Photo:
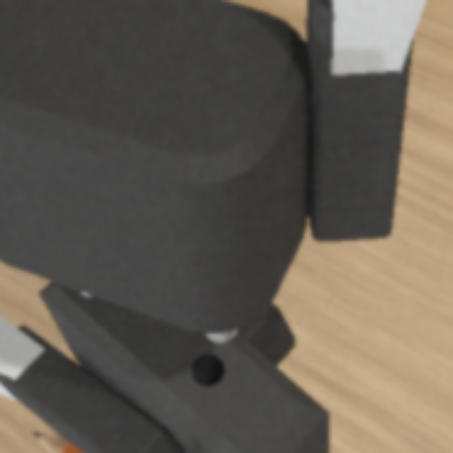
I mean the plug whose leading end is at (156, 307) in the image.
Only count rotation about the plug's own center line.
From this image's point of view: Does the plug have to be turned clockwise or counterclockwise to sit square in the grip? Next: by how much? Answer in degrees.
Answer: counterclockwise, 27°
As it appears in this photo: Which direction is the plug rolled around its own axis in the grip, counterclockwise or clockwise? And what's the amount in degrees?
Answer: clockwise, 27°
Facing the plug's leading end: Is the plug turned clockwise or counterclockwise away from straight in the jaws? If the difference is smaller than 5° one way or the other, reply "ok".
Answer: counterclockwise
